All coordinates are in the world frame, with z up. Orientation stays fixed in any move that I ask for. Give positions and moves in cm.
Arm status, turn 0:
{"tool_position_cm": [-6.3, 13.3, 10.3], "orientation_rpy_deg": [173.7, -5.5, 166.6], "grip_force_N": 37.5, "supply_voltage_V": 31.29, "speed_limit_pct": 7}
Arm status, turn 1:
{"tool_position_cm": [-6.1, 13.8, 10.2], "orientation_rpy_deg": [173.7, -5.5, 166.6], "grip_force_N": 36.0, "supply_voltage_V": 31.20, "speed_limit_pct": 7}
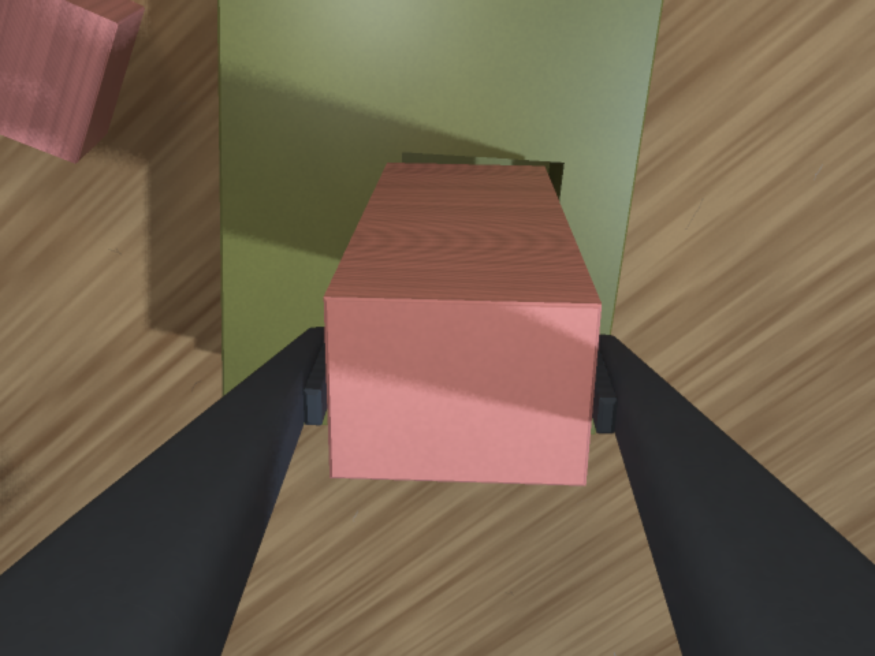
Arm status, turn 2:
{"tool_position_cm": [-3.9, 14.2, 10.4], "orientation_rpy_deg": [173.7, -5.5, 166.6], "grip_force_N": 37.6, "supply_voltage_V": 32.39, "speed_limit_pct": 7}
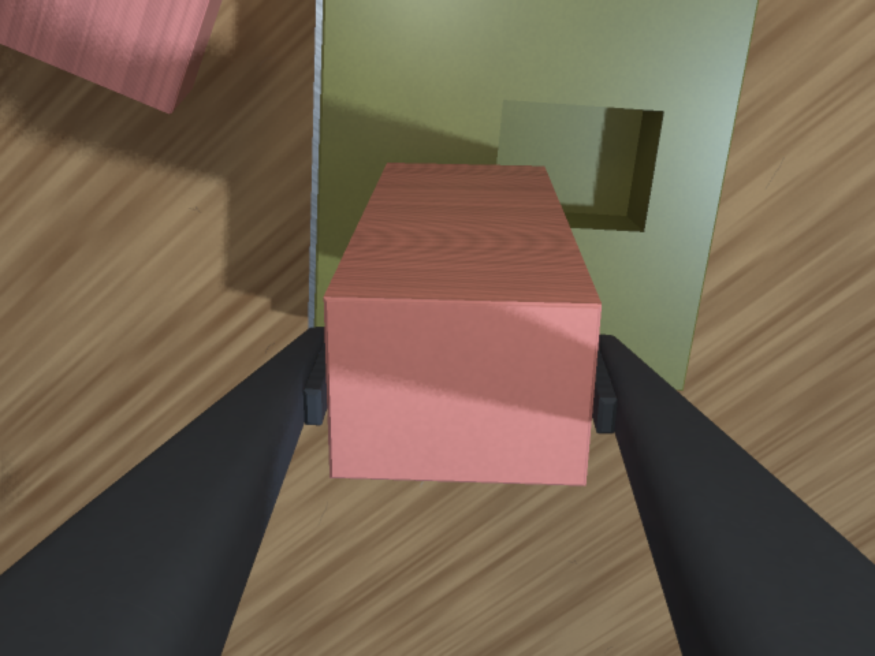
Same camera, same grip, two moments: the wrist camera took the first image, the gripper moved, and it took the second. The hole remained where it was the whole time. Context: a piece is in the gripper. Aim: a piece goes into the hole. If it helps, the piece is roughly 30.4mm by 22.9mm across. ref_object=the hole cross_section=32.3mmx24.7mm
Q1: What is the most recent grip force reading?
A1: 37.6 N
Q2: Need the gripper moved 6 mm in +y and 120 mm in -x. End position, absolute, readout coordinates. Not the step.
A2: [-15.9, 14.8, 10.4]
